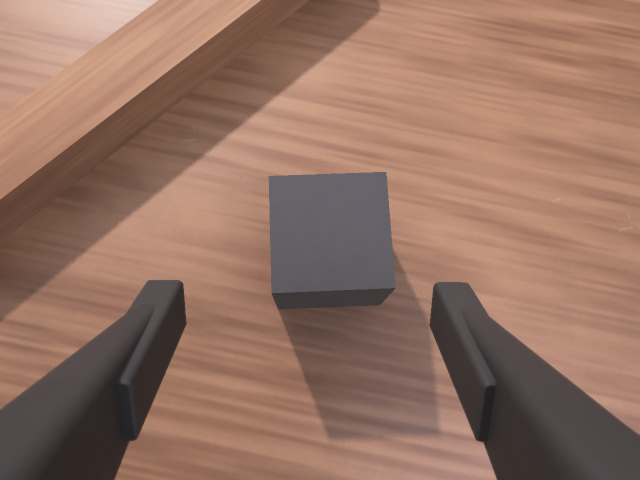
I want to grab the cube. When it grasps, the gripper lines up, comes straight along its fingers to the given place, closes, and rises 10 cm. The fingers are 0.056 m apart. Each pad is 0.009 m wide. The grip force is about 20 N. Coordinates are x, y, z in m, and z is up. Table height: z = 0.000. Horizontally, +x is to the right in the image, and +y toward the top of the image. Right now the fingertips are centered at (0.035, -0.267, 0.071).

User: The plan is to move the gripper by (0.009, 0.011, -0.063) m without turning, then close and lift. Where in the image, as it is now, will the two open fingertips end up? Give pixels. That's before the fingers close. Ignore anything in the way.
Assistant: (252, 296) and (415, 298)

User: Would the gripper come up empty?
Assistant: No.

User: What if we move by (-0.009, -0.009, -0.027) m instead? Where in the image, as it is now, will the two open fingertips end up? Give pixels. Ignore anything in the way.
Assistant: (171, 351) and (378, 352)

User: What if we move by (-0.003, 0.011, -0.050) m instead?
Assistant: (211, 291) and (386, 292)

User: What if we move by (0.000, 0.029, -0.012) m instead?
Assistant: (202, 200) and (415, 202)

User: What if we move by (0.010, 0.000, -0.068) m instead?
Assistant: (255, 331) and (416, 332)

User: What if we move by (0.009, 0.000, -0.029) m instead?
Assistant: (239, 318) and (440, 319)

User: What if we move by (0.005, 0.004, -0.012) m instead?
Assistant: (217, 292) and (440, 294)
